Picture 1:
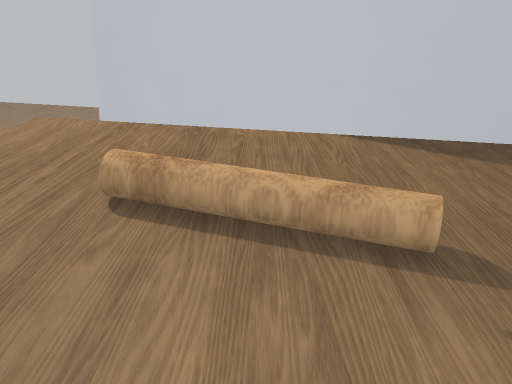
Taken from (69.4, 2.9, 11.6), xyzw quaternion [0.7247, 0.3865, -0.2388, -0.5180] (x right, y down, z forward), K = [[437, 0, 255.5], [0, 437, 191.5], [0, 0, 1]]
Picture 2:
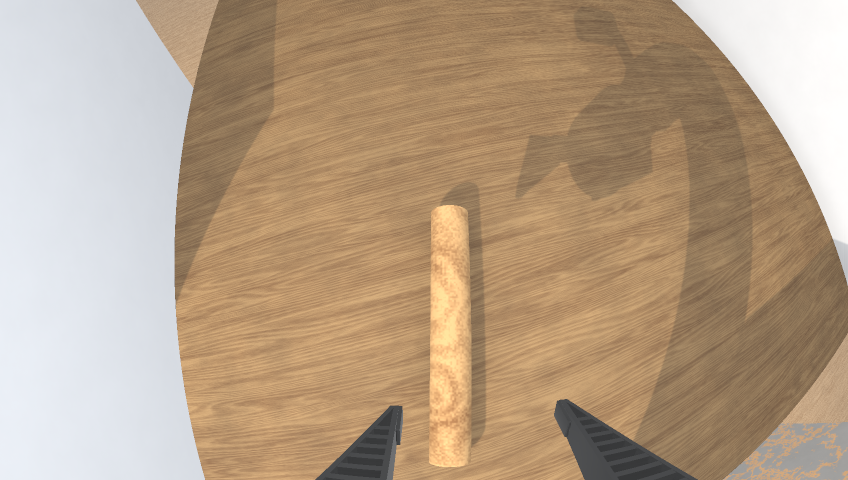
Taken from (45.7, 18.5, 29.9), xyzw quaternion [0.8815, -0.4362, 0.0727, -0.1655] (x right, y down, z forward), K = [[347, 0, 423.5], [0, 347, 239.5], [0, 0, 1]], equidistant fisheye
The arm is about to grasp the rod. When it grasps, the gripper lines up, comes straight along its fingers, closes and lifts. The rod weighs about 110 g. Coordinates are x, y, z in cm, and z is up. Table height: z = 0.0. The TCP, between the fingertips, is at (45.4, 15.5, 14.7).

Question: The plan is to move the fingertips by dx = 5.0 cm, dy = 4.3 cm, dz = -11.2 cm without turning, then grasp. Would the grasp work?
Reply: No.
